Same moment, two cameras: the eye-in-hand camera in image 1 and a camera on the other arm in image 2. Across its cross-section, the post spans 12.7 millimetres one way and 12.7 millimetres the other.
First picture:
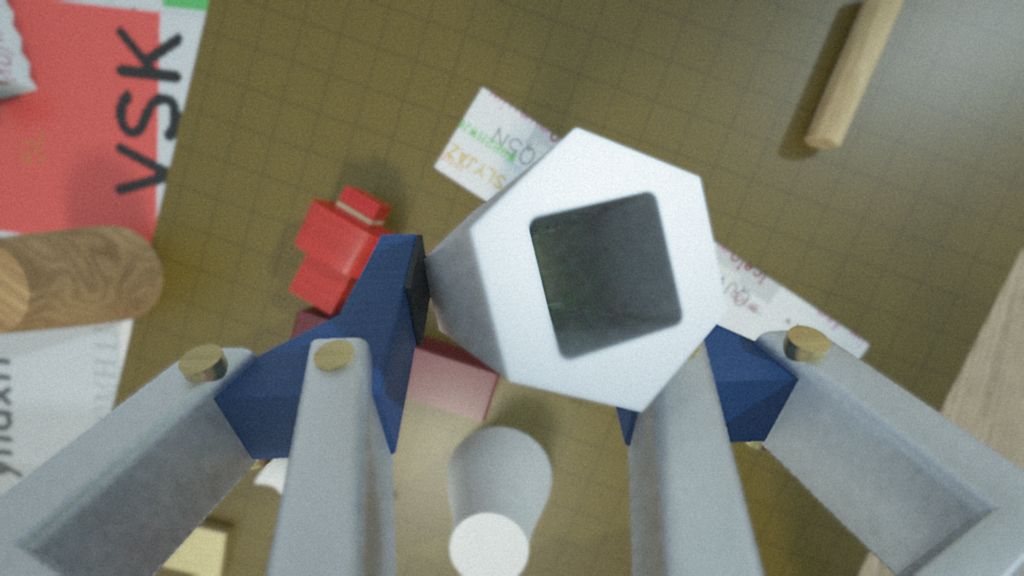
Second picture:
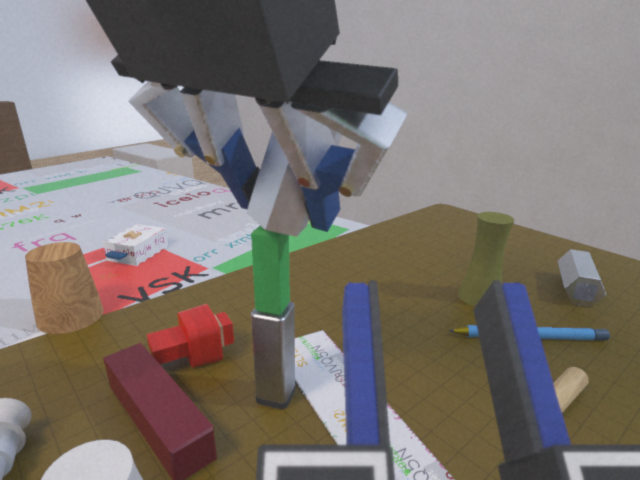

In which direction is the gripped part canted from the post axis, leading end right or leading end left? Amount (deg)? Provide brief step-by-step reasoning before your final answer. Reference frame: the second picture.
Leading end at (277, 220)
20 mm back along its center line: (292, 176)
If it were straight, that would be at (275, 172)
The difference has a component of 16.5 px right
At about 2.55 px/mm, that's 16.5 / 2.55 = 6.5 mm
Its back end leans asin(6.5 / 20) = 19° that way, so its leading end points left
=> left, 19 degrees
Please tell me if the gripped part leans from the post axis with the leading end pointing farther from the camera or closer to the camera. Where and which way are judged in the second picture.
farther
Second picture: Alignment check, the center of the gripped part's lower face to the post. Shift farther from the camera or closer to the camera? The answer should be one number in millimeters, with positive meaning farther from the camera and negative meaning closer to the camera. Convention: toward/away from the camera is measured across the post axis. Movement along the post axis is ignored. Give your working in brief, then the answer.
Leading end at (277, 220), post at (270, 227)
Gap along the axis ≈ 4.1 mm
Pushed straight on, it lands at (277, 229)
Its miss has a component of 2.7 px closer to the camera
Scale that way ≈ 0.88 px/mm
Offset = 2.7 / 0.88 = 3.1 mm
=> 3.1
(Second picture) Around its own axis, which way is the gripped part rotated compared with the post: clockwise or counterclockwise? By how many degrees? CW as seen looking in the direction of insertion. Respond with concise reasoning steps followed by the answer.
Across its leading end, its midline runs from (253, 208) to (301, 232)
Matched to the post, that would run from (253, 208) to (301, 232)
So it's rolled about 0°
=> 0 degrees
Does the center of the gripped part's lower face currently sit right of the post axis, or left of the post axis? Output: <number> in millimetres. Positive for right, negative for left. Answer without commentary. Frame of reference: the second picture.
3.1
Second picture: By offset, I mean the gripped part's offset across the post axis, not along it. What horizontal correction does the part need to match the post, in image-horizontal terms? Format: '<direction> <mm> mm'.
left 3.1 mm
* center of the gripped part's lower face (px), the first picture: (488, 280)
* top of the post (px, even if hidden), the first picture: (469, 274)
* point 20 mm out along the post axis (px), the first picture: (451, 287)
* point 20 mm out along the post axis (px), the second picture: (268, 180)
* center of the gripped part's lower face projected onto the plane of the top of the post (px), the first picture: (490, 278)
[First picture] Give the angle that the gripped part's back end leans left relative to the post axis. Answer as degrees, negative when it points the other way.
-18
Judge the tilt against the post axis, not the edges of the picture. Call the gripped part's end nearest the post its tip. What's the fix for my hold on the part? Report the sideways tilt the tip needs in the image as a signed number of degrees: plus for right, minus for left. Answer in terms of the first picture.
18°
